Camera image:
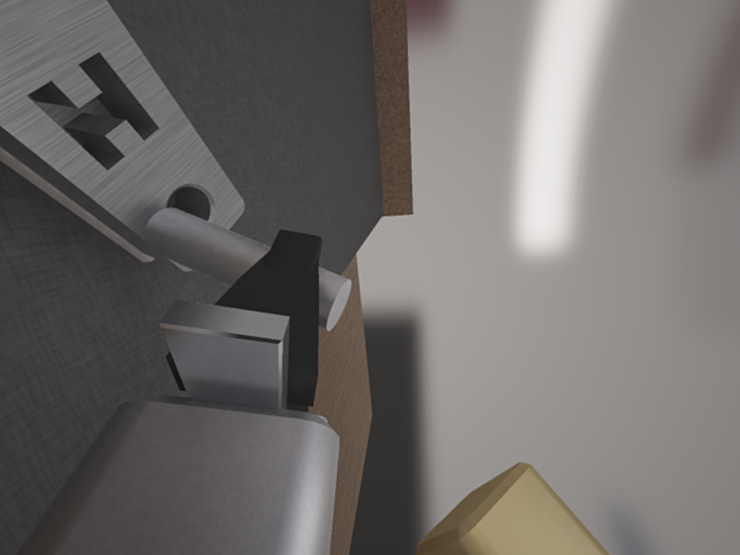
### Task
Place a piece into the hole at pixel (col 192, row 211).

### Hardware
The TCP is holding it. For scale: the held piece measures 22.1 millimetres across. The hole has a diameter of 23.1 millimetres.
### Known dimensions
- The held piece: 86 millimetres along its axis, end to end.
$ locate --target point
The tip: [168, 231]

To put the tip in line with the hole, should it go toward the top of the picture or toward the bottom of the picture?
up

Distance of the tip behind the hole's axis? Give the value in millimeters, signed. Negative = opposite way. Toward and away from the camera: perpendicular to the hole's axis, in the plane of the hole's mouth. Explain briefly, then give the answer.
Tip at [168, 231], hole at [192, 211]
Gap along the axis ≈ 5.7 mm
Pushed straight in, it lands at [160, 228]
Its miss has a component of 24.5 px toward the viewer
Scale that way ≈ 2.06 px/mm
Offset = 24.5 / 2.06 = 11.9 mm
Answer: -11.9

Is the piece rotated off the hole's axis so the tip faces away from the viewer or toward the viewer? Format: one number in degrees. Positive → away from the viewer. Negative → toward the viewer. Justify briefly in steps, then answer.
Tip at [168, 231]
50 mm back along its center line: [263, 272]
If it were straight, that would be at [251, 262]
The difference has a component of 16.5 px away from the viewer
At about 1.71 px/mm, that's 16.5 / 1.71 = 9.6 mm
Its tail end leans asin(9.6 / 50) = 11° that way, so its tip points toward the viewer
Answer: -11

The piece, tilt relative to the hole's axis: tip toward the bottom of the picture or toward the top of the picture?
up

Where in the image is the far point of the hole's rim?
[211, 218]

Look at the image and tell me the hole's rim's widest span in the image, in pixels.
47

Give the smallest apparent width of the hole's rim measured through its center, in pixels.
44

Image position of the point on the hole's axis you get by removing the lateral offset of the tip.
[200, 213]

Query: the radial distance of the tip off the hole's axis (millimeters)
17.5
